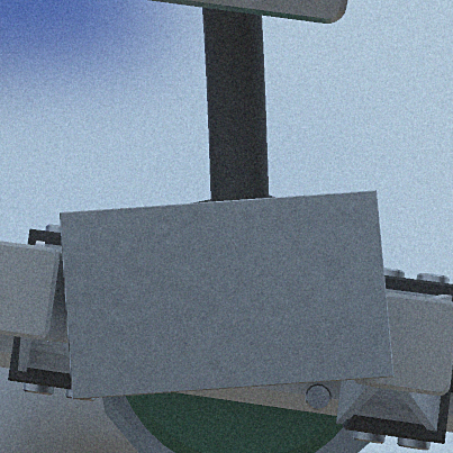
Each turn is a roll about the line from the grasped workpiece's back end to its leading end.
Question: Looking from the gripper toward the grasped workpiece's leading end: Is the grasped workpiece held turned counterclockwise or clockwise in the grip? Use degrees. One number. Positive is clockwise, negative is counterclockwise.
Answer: 12
